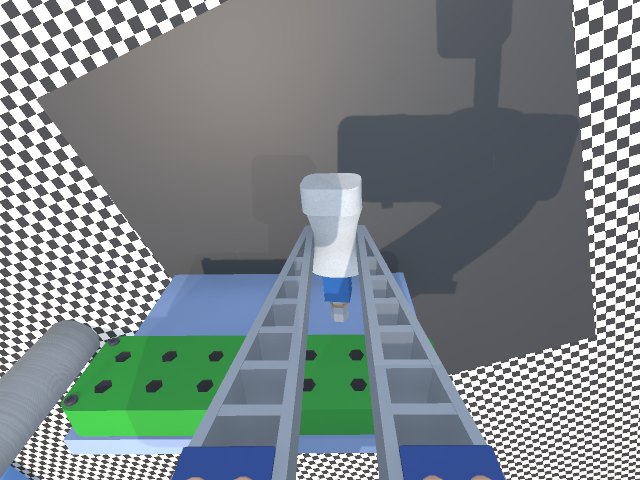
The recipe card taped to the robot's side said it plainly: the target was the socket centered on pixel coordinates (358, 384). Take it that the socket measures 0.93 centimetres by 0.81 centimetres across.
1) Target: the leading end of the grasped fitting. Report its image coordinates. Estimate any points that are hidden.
(340, 316)

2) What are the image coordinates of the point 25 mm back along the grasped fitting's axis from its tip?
(337, 273)

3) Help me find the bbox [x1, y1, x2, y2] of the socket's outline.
[350, 378, 366, 391]

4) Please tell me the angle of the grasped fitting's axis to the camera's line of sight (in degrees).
47

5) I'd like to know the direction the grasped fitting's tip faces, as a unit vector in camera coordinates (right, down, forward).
[0.06, 0.86, 0.50]

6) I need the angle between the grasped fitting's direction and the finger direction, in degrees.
89

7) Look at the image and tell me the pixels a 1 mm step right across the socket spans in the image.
1.9

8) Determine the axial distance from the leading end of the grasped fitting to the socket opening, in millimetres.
47.1

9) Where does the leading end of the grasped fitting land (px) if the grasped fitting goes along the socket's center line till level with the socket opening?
(340, 384)

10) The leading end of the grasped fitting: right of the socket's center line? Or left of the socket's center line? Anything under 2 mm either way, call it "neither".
Left

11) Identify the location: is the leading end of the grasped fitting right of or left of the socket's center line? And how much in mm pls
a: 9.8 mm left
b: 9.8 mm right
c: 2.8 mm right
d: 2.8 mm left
a

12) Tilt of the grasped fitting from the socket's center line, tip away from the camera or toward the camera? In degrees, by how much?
2° away

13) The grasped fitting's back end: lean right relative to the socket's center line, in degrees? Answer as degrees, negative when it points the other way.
-3

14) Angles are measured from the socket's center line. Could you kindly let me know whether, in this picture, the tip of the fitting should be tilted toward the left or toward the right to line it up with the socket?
The tip should be tilted toward the left.
